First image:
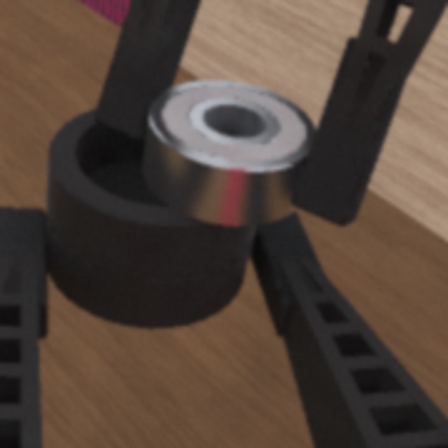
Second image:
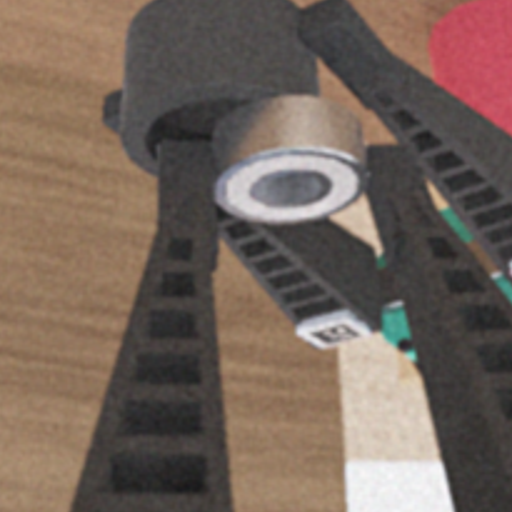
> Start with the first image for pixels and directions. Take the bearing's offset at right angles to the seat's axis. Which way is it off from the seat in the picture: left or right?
Right
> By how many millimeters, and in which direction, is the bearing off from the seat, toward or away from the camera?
3.1 mm toward the camera
